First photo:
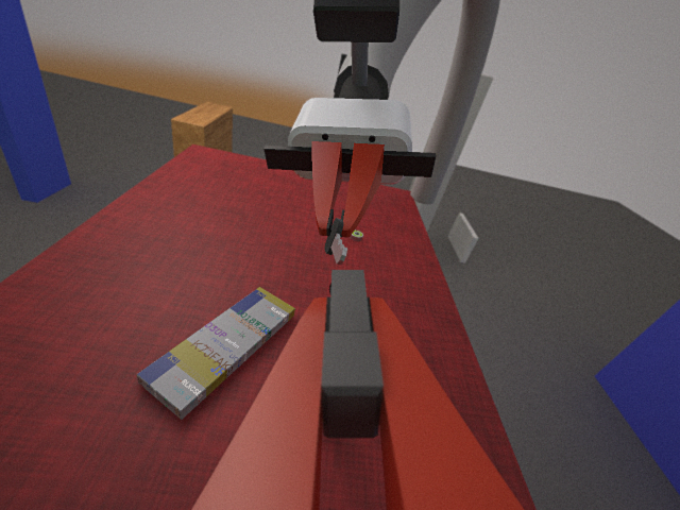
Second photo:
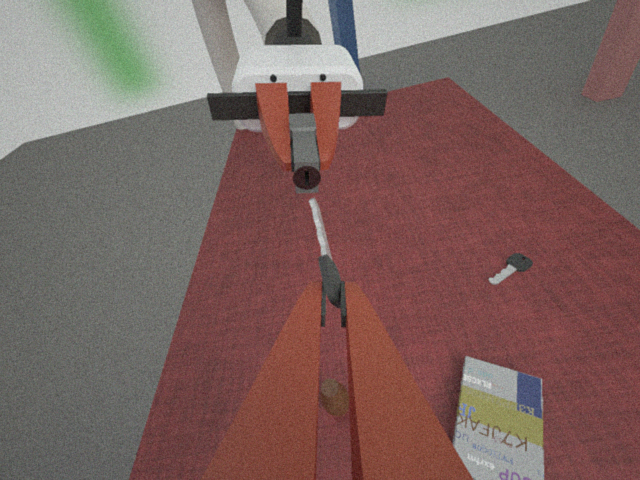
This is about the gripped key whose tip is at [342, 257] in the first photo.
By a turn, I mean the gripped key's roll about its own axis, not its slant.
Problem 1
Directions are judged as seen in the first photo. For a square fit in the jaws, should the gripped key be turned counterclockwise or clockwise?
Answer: counterclockwise
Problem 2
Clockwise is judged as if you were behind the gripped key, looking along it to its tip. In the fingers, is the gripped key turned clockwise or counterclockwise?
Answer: counterclockwise
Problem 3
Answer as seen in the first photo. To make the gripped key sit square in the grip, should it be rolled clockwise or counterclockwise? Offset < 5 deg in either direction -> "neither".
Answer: counterclockwise
